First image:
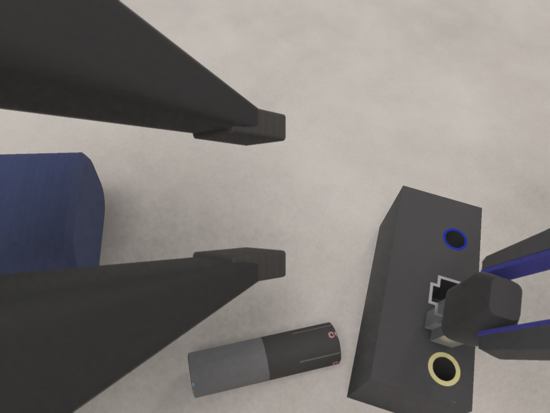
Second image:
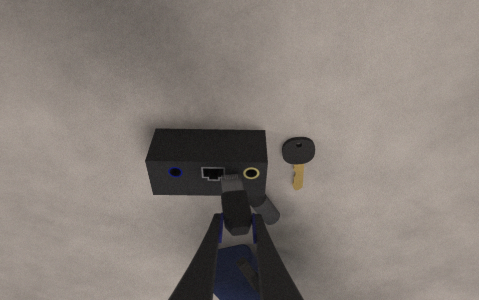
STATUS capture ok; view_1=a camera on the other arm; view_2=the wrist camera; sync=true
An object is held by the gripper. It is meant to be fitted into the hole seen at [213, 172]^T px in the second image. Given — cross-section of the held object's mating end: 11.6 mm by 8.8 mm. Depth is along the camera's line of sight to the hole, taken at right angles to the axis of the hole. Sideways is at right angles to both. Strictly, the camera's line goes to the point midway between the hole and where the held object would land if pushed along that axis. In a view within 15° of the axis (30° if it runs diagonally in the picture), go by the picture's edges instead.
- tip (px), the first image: [443, 325]
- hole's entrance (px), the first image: [450, 298]
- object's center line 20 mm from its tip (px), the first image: [471, 313]
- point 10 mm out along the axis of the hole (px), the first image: [463, 286]
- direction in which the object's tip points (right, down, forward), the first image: [-0.04, 0.40, 0.92]
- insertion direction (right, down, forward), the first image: [-0.09, 0.53, 0.85]
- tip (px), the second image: [230, 178]
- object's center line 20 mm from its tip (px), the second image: [235, 204]
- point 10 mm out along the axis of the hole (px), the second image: [212, 185]
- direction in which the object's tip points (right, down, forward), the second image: [-0.15, -0.66, 0.74]
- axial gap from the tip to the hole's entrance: 0.2 cm
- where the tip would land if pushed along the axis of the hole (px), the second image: [230, 175]
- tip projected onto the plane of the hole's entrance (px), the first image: [440, 327]

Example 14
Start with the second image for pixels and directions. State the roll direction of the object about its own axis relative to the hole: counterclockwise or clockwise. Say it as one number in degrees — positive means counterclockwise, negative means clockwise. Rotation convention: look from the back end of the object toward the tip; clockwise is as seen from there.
0

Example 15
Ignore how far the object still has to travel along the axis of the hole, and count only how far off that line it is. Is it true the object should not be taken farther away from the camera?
Yes

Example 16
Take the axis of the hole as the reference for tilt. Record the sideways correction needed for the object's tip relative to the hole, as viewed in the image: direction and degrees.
Right, 9°
